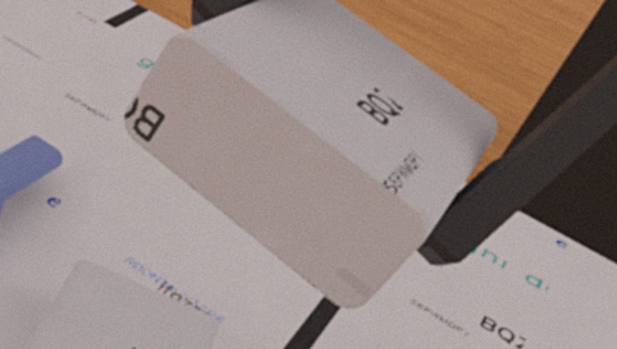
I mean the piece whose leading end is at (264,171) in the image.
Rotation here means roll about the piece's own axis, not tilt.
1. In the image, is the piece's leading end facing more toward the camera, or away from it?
toward

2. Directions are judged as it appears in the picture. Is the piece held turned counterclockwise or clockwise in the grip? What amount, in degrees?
counterclockwise, 8 deg

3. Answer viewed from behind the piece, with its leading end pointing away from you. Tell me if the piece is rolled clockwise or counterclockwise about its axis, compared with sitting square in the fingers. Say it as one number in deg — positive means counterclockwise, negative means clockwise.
-8
